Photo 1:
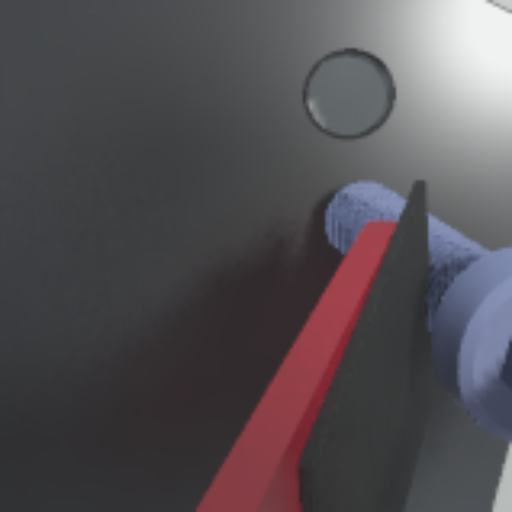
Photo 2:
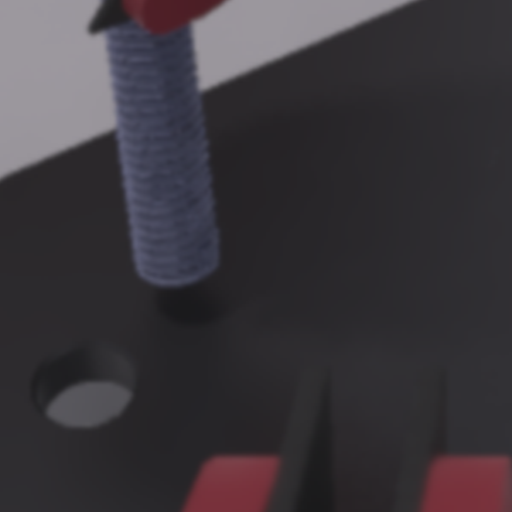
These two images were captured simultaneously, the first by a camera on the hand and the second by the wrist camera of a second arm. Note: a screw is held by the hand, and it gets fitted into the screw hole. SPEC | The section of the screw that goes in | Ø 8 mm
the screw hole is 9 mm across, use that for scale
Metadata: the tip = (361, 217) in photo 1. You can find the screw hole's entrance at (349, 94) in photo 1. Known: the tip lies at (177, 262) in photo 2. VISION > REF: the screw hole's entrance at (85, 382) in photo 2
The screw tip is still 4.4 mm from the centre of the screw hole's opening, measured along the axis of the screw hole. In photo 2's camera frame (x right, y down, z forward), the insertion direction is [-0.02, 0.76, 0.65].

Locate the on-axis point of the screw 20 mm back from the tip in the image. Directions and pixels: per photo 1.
(422, 263)
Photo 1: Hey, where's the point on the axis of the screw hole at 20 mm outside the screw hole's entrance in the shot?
(365, 84)
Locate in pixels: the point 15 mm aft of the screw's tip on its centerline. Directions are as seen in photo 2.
(161, 127)
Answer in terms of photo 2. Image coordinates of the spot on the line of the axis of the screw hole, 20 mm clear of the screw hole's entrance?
(59, 239)
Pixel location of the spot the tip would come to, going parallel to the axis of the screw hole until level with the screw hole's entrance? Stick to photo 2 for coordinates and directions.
(182, 292)
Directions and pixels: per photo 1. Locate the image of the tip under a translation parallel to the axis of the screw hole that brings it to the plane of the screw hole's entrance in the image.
(358, 215)
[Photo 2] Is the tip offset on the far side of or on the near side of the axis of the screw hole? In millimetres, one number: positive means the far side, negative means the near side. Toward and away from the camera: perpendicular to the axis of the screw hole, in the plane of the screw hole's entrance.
8.4
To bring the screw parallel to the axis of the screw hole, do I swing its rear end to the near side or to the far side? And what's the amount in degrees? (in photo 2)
14° to the near side
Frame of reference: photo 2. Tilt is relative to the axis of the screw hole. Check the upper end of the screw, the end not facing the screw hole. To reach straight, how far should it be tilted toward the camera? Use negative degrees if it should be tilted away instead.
14°
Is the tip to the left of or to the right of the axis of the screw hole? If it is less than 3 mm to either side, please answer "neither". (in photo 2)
right
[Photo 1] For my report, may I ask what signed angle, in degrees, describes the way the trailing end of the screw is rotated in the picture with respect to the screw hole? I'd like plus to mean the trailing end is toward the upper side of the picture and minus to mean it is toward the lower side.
-9°
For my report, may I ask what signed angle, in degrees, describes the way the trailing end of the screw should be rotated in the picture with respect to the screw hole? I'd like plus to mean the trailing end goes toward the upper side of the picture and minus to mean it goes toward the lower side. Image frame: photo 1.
+9°
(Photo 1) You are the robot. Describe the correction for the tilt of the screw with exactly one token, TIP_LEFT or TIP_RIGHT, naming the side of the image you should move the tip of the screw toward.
TIP_RIGHT
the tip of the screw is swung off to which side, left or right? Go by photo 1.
left
